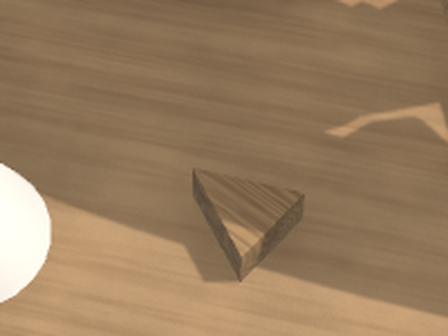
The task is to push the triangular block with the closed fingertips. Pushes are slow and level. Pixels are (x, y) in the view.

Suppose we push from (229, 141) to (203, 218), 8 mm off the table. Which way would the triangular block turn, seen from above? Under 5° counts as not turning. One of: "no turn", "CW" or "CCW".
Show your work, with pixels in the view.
In the view, it goes mostly down.
The center of mass is at (245, 218).
The push's line passes left of the center of mass.
Pushing down, left of the center of mass, turns it counterclockwise.
Answer: CCW
